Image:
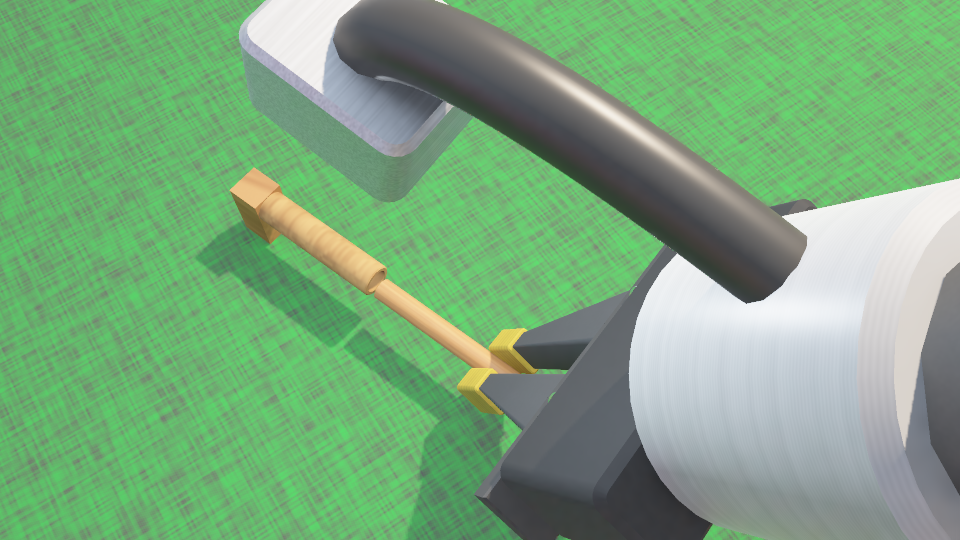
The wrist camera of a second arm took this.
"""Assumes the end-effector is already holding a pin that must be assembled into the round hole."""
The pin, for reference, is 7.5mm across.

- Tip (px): (381, 288)
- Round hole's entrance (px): (376, 281)
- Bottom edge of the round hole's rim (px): (369, 290)
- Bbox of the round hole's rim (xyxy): [368, 271, 384, 291]
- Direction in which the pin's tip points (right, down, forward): [-0.79, -0.54, 0.29]
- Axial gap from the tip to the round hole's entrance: 2.7 mm
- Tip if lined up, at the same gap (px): (382, 285)
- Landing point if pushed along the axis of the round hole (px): (375, 284)
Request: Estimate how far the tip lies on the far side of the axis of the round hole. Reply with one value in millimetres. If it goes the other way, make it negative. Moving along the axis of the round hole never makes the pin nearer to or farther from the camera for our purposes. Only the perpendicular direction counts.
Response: 0.6
